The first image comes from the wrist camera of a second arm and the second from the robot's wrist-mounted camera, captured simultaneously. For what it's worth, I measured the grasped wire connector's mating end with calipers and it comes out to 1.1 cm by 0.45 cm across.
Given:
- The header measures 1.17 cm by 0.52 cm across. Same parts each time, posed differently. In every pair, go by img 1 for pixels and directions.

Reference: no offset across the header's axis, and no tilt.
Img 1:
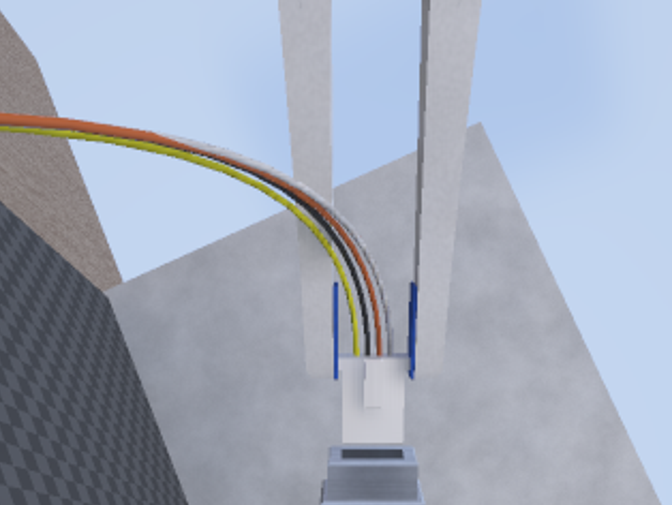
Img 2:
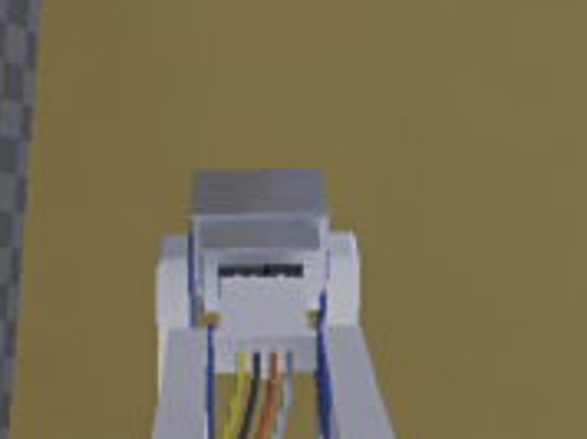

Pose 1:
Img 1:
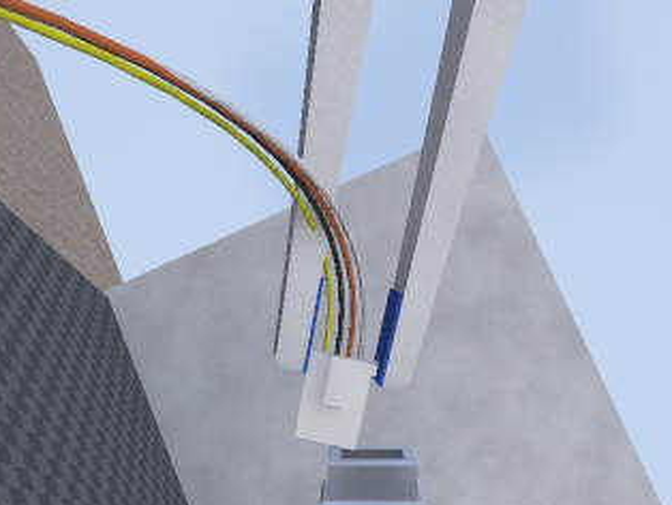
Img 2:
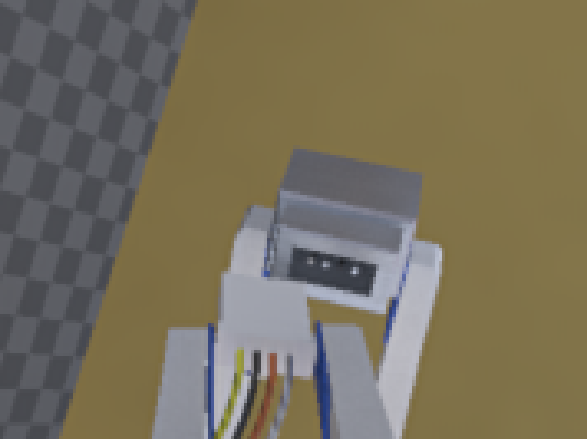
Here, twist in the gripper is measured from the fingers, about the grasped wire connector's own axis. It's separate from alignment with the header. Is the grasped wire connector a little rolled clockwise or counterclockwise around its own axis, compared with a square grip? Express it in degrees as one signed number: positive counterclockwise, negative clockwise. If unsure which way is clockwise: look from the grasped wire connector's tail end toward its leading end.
-10
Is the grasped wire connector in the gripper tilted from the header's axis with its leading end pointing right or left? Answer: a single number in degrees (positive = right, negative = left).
-12
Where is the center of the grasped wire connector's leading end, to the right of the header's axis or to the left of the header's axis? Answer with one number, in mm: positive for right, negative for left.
-8.7
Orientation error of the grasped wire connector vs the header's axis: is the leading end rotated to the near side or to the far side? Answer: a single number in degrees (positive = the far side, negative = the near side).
-2
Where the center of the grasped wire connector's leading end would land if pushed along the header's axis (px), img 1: (325, 459)

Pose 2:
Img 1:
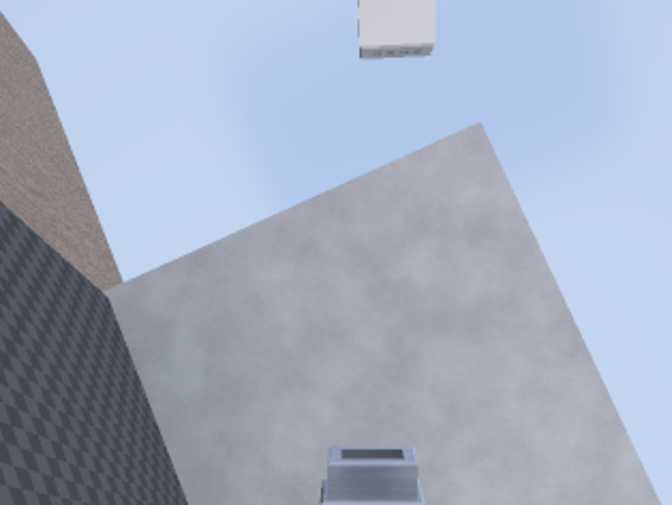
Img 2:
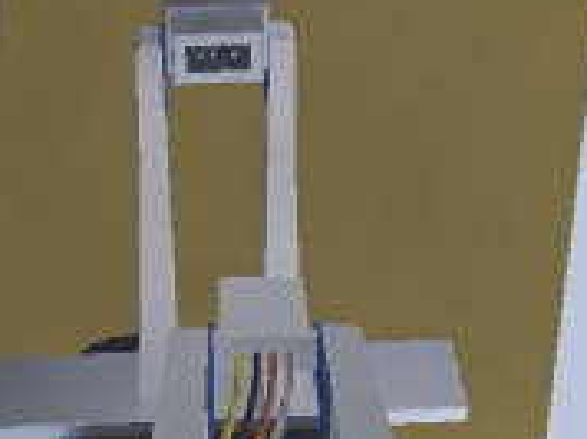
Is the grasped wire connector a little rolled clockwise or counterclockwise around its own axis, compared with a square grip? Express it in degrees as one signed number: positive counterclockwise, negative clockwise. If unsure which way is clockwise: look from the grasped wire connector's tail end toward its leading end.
0
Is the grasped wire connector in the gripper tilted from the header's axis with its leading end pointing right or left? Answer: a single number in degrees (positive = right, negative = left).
3
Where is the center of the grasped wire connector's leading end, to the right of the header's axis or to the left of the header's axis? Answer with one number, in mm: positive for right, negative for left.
2.9
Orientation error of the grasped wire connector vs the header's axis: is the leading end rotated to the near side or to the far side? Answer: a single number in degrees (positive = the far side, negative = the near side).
-9
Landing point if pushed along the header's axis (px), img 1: (387, 457)

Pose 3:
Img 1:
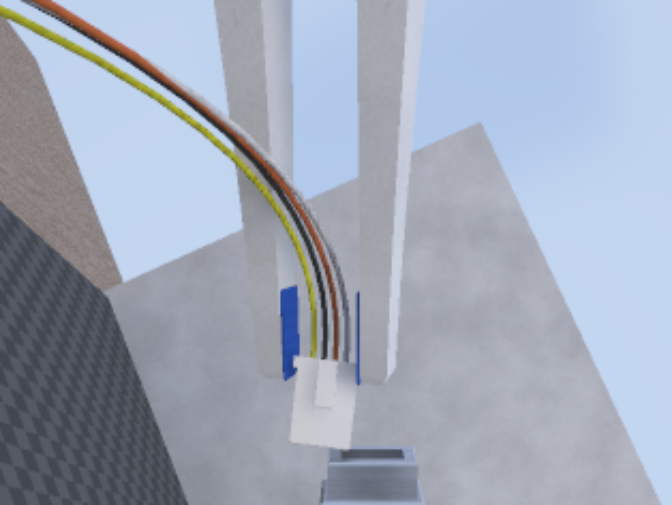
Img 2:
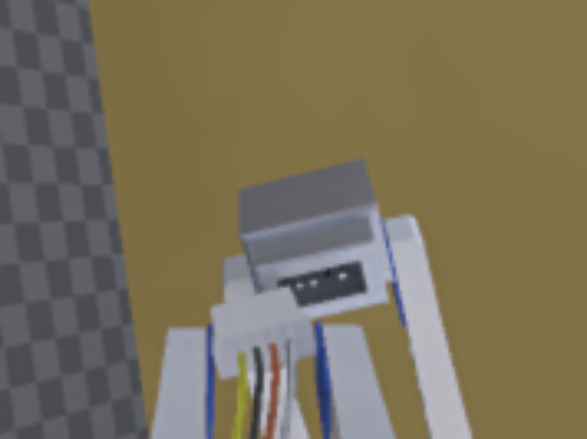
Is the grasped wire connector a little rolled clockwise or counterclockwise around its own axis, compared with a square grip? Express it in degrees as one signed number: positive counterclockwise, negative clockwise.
14
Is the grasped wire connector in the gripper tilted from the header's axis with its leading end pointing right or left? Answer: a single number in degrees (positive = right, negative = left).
-7
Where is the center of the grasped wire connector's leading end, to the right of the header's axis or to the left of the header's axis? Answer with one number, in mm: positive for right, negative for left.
-9.8
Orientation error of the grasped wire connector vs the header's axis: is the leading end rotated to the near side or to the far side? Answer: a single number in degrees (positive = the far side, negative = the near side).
-13
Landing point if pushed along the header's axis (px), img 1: (320, 454)

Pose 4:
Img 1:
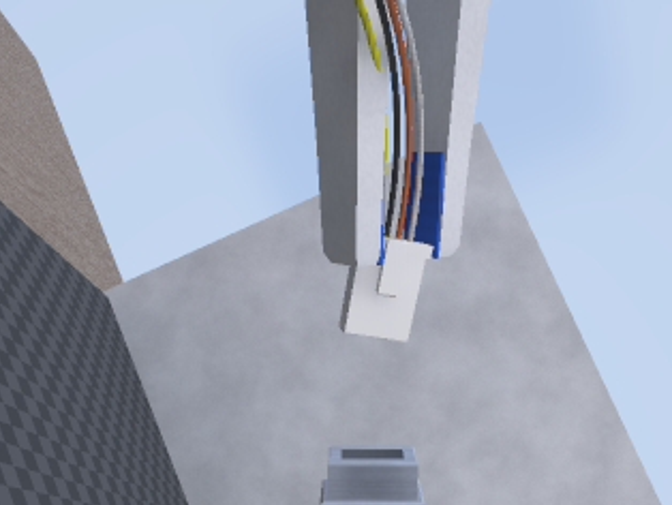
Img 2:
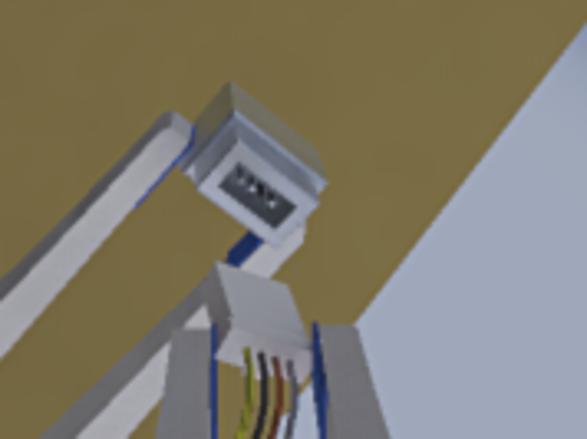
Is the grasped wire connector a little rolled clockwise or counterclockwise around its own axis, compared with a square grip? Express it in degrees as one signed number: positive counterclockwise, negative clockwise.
-28
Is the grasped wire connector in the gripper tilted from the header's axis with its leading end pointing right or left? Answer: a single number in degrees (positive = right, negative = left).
-11
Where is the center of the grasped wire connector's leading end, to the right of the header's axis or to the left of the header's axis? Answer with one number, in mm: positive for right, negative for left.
-0.2
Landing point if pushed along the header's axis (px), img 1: (371, 462)

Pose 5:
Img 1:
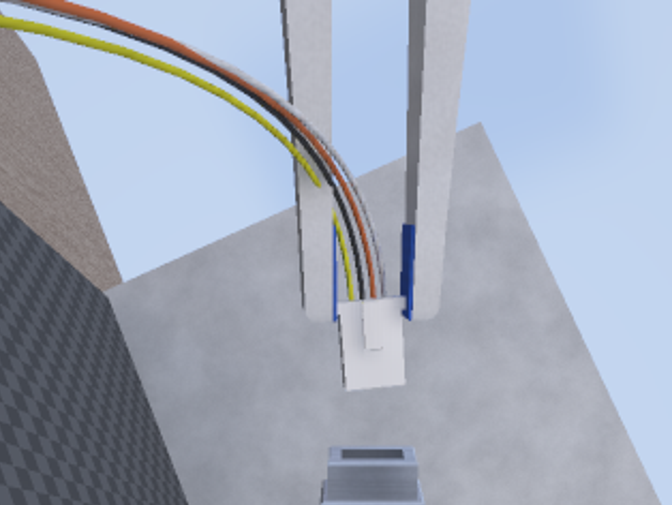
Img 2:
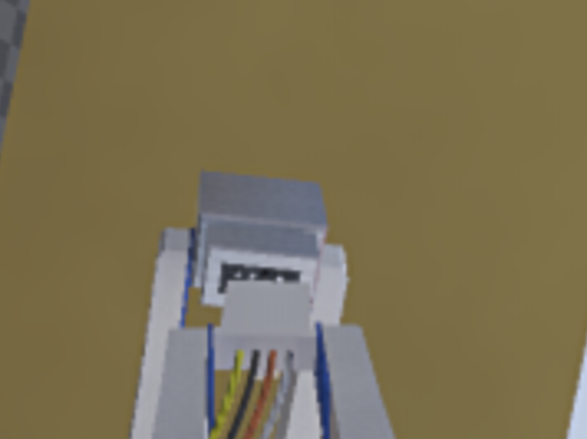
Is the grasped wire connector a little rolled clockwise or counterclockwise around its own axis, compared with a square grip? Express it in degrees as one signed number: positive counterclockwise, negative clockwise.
0
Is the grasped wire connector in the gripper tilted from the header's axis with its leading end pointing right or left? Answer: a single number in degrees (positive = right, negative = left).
5
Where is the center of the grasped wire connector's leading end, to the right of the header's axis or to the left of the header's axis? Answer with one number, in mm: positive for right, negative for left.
0.2
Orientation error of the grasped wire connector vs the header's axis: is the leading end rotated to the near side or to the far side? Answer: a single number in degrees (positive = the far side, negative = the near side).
-3
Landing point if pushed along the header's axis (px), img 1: (373, 446)
